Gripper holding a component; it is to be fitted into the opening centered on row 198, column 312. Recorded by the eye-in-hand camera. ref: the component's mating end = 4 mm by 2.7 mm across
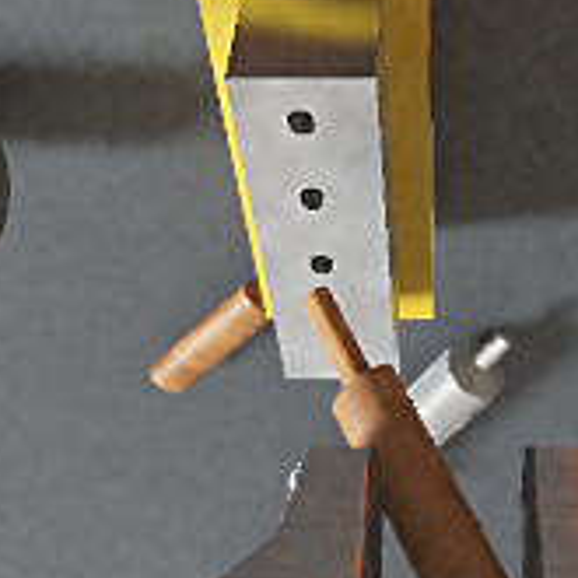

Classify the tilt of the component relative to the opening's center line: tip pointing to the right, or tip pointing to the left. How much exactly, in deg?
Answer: left, 30°
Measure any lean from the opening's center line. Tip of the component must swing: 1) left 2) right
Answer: 2
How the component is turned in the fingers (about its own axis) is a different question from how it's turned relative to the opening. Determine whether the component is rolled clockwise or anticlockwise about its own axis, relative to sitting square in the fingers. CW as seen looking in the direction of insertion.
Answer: clockwise
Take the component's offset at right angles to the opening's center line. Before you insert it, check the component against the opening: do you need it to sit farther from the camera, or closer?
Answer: Farther
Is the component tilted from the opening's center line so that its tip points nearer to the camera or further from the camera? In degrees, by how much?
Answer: nearer, 3°
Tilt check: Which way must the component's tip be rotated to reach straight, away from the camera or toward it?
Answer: The tip must be rotated 3° away from the camera.
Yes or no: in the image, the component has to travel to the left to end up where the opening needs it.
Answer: Yes
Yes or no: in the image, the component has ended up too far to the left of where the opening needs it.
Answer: No
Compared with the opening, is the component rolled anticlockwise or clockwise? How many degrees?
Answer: Hard to tell from this view: probably between 51° clockwise and 8° clockwise. A closer look or another angle would help.
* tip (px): (315, 296)
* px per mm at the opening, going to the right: 7.7
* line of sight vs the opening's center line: 50°
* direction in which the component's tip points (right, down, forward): [-0.48, -0.71, 0.52]
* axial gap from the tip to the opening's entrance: 19.7 mm
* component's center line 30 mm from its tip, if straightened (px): (286, 561)
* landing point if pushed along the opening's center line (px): (329, 167)
